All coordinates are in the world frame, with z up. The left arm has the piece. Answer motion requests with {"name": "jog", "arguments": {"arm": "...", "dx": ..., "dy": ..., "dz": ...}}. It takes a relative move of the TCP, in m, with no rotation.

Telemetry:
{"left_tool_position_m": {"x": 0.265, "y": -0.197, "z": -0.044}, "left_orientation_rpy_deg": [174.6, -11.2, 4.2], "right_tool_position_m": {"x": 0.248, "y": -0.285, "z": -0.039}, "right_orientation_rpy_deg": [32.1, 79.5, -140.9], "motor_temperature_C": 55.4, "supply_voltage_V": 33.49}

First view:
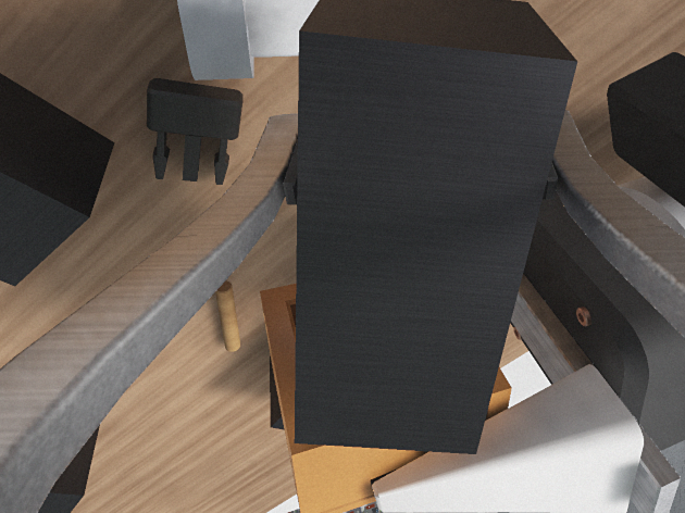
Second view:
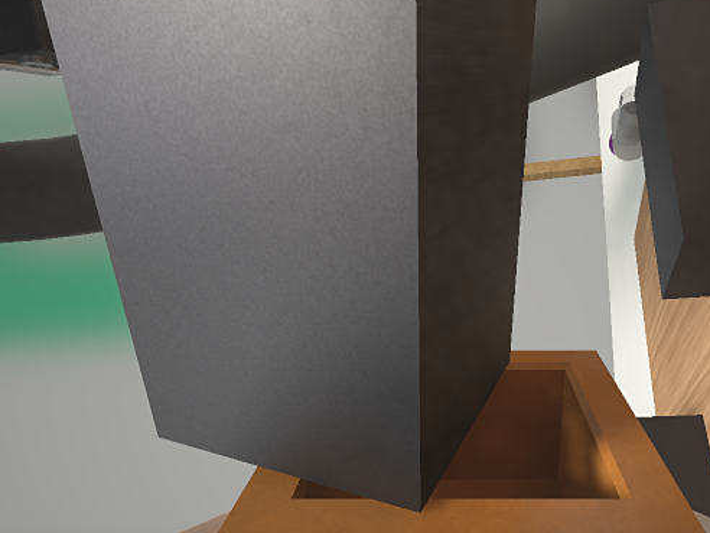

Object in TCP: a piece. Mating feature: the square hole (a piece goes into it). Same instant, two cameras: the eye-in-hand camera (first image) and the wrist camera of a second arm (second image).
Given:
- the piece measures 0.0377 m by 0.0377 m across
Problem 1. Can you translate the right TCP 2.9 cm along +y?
{"name": "jog", "arguments": {"arm": "right", "dx": 0.000, "dy": 0.029, "dz": 0.000}}

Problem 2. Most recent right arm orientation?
[32.1, 79.5, -140.9]
